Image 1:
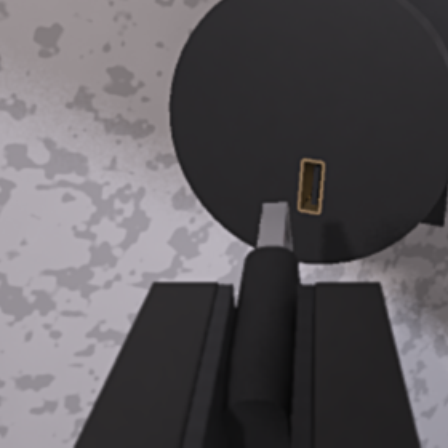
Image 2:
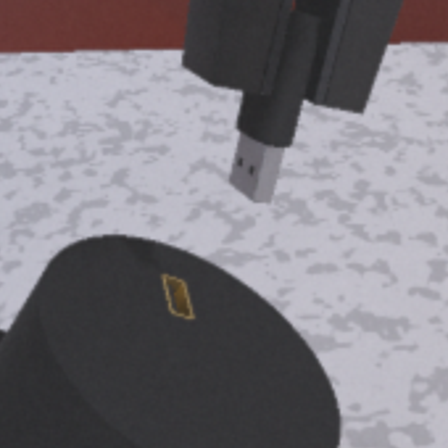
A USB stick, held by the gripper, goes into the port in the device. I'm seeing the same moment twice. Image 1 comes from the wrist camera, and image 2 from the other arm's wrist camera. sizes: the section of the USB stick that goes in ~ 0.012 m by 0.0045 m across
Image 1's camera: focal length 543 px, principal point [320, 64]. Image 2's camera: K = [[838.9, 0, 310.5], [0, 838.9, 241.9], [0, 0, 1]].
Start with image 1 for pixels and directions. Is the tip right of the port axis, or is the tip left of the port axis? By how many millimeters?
Right, 1.9 mm

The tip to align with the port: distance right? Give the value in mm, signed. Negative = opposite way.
-1.9

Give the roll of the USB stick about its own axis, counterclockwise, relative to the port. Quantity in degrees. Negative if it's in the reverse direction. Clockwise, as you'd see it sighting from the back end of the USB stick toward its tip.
7

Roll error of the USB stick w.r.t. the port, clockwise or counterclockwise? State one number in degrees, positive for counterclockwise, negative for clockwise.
7

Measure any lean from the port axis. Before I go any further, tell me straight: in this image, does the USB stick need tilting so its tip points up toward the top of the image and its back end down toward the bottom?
No

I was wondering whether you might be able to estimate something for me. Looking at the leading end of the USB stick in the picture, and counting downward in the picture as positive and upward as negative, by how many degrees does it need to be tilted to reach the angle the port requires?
+17°

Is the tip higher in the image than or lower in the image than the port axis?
Higher
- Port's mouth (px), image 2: [177, 296]
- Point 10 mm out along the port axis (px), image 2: [200, 264]
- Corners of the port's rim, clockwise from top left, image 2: [164, 276], [182, 282], [191, 317], [172, 311]
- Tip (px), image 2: [249, 193]
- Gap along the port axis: 31.6 mm
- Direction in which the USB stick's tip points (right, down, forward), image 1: [0.00, -0.39, 0.92]
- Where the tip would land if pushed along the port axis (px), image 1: [318, 176]
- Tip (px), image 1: [278, 228]
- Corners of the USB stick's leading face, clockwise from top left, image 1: [263, 202], [288, 201], [293, 253], [269, 254]
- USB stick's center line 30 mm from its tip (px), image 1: [263, 377]

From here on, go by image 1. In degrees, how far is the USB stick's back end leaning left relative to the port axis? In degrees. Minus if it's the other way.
-13

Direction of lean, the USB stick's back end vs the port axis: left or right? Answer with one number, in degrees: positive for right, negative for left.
13
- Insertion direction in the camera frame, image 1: [0.23, -0.10, 0.97]
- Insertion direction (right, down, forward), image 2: [-0.56, 0.74, 0.38]
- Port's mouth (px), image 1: [311, 186]
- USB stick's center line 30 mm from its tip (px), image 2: [284, 48]
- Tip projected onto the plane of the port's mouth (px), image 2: [173, 302]
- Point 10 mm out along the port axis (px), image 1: [300, 200]

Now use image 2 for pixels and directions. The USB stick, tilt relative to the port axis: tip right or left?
Right

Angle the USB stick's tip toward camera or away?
away

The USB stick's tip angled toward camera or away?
toward

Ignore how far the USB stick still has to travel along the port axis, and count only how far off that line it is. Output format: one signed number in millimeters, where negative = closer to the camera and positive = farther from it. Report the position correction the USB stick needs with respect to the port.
3.2
